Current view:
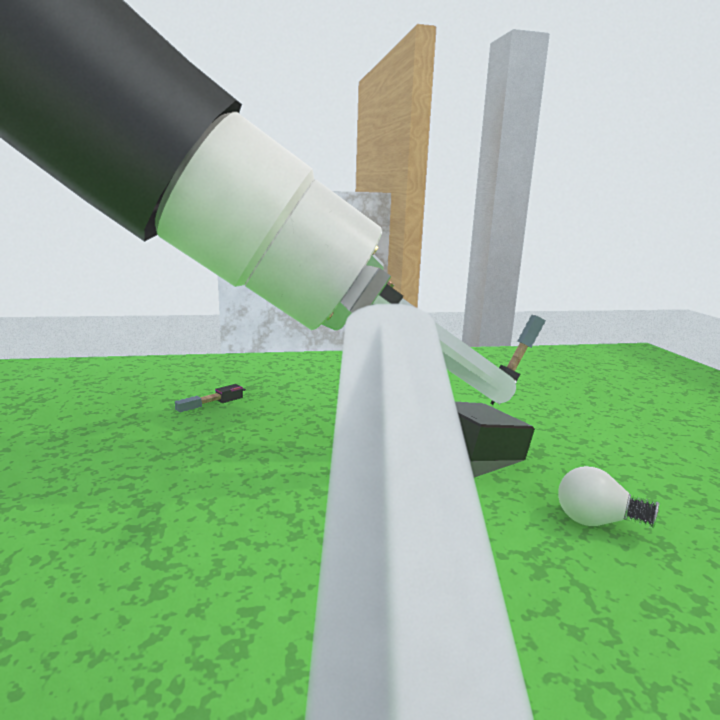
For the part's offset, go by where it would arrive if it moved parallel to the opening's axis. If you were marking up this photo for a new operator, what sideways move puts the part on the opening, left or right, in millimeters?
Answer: Left, 7 mm
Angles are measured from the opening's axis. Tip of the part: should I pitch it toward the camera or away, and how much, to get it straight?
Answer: Away, 8°
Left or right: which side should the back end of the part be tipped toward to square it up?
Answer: Left
